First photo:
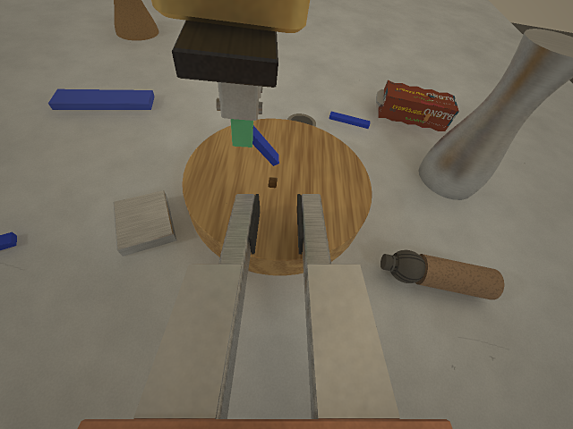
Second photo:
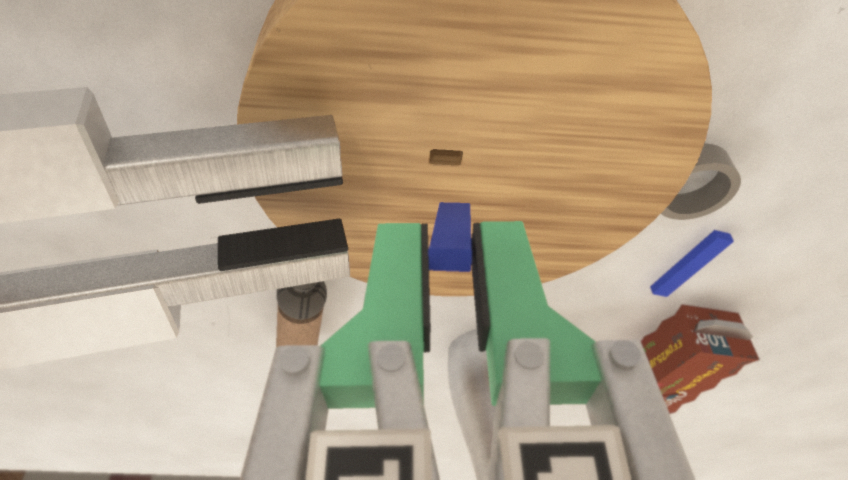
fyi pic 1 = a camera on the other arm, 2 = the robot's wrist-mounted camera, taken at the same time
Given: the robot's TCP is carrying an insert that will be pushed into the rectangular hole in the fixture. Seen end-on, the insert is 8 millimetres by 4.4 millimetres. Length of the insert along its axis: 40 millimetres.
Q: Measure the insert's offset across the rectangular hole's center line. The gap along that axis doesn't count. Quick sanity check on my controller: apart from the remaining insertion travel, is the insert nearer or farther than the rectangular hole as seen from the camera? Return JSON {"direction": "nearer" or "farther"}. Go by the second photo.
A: {"direction": "farther"}
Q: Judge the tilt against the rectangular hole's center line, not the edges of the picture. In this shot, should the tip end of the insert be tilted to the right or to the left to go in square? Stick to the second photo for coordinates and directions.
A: It should be tilted to the left.
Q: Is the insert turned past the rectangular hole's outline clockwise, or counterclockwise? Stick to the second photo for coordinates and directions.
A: counterclockwise
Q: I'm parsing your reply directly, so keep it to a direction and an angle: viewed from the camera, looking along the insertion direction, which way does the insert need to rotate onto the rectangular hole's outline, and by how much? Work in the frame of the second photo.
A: clockwise 6°
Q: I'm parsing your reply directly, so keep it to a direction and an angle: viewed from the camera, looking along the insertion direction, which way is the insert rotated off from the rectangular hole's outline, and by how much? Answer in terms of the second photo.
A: counterclockwise 6°
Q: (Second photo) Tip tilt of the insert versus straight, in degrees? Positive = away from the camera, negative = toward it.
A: +35°
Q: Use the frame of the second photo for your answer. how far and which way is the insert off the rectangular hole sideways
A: 1.3 mm right
